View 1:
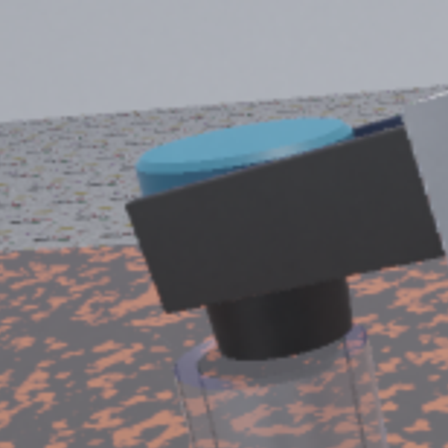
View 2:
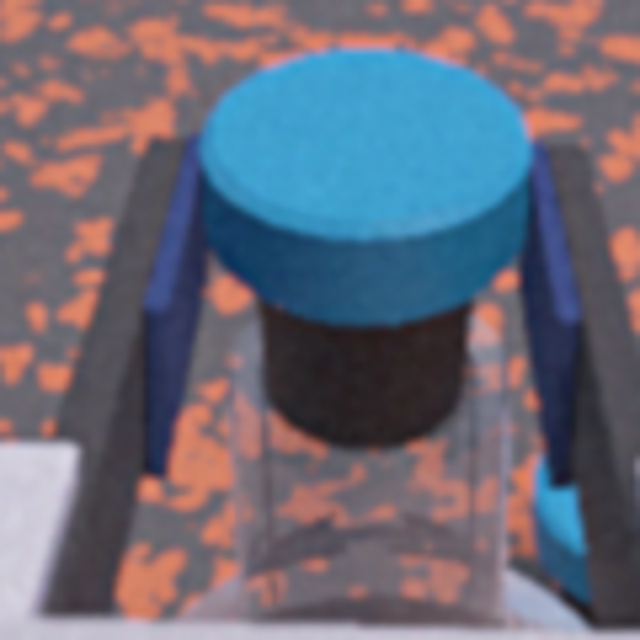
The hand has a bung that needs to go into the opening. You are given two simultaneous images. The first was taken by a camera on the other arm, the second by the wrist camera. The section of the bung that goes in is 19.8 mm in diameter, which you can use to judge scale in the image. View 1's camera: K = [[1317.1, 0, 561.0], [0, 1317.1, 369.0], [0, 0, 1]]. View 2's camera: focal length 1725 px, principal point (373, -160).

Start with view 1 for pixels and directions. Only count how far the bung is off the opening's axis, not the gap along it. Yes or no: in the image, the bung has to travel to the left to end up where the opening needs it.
Yes
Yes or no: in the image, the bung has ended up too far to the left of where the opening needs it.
No
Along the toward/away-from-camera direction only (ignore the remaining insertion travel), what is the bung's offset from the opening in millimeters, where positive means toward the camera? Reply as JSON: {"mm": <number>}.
{"mm": 2}
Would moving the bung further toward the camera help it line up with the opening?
No
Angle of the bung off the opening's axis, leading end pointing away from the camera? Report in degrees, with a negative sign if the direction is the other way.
-2
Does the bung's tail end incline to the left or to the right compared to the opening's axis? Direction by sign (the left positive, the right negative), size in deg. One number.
1
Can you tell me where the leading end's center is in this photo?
(286, 336)
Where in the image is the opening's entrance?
(271, 351)
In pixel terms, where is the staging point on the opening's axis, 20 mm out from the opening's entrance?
(241, 209)
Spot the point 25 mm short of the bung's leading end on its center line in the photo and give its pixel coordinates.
(246, 152)
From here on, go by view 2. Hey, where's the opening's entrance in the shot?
(368, 373)
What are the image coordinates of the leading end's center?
(365, 378)
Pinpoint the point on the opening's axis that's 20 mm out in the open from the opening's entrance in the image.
(364, 197)
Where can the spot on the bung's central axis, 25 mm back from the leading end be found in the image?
(365, 145)
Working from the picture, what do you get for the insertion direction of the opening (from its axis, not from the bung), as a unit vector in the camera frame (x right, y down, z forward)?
[0.01, 0.90, 0.43]
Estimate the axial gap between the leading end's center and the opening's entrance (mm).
2 mm
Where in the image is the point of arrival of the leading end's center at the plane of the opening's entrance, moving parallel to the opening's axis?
(365, 398)
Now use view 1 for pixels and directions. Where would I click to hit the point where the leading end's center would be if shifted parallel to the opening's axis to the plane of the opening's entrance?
(290, 353)
